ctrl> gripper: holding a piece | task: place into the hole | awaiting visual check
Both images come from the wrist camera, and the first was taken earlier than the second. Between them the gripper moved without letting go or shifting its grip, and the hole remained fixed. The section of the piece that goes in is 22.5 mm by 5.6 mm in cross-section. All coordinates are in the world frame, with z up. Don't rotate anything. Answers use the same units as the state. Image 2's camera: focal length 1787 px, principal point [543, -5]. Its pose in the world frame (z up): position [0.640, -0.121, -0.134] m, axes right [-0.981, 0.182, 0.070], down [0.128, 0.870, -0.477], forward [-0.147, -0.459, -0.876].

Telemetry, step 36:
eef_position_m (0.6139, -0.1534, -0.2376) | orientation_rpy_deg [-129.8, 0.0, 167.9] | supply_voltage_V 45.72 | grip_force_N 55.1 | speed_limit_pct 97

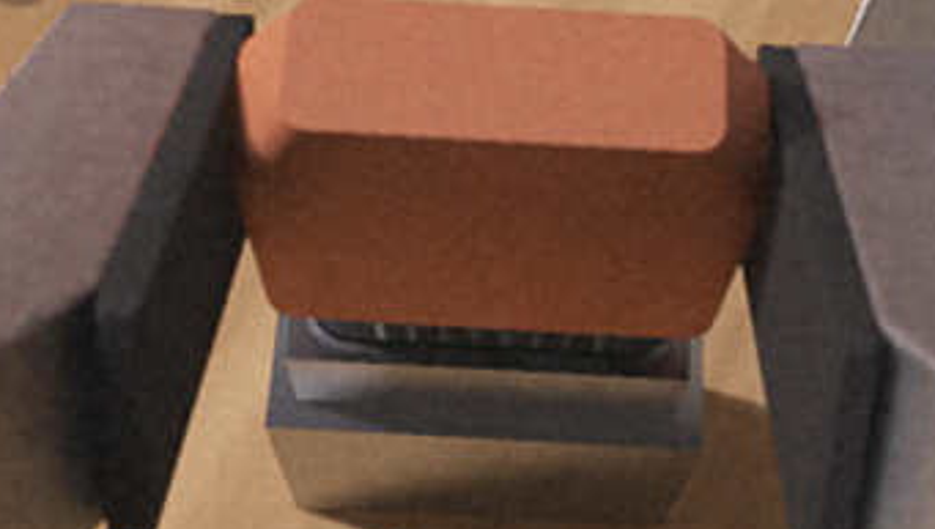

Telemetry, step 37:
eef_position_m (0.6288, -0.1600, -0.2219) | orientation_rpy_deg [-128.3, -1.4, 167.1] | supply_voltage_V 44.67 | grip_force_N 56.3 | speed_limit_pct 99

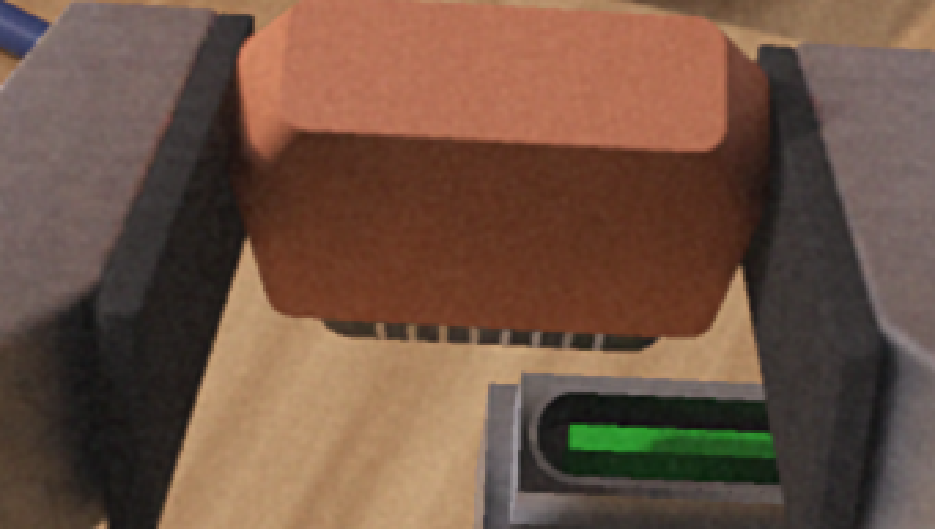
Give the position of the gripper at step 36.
(0.6139, -0.1534, -0.2376)
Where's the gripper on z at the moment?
-0.2219 m
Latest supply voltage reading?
44.67 V
